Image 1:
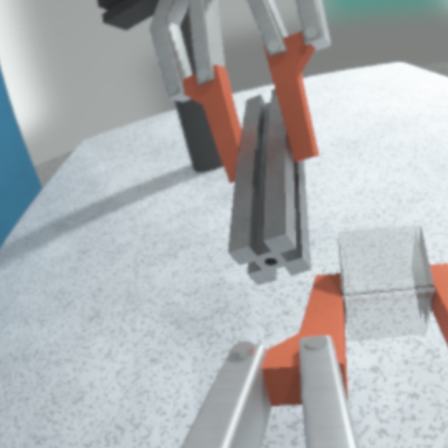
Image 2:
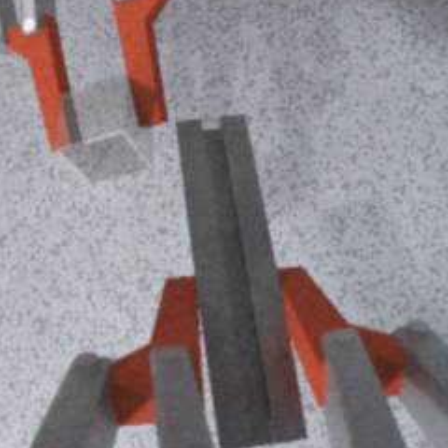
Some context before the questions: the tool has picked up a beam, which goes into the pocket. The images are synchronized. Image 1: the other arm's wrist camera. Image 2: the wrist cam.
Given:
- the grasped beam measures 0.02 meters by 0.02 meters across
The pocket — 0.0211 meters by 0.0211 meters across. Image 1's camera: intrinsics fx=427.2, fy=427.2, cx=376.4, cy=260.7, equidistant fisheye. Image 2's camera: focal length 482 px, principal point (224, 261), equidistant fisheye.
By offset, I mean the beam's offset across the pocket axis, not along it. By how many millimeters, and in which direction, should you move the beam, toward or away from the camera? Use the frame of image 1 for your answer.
3.6 mm toward the camera
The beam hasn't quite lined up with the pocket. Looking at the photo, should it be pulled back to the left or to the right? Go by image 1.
It should be pulled back to the right.
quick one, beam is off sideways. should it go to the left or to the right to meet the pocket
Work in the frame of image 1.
to the right
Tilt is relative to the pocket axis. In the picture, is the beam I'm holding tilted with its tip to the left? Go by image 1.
No
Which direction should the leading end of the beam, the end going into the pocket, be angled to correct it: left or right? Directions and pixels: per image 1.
left
